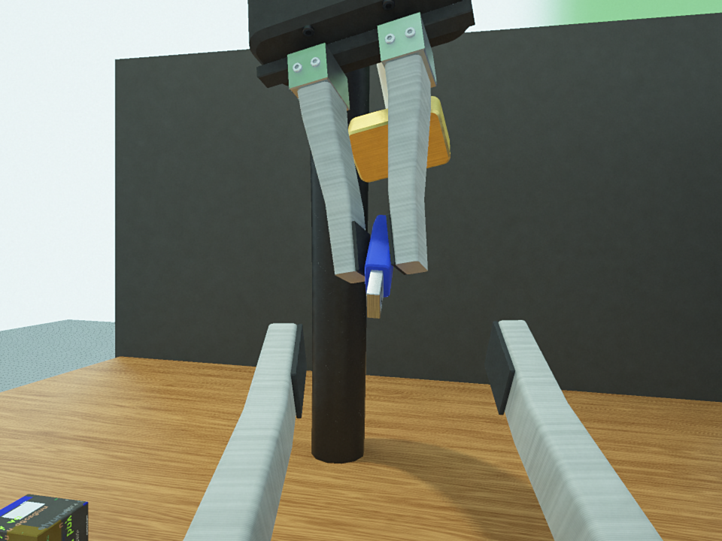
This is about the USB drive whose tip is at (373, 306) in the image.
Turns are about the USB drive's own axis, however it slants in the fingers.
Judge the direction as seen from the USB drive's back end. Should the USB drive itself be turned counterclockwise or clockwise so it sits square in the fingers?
clockwise

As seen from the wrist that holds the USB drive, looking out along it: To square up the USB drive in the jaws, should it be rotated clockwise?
yes
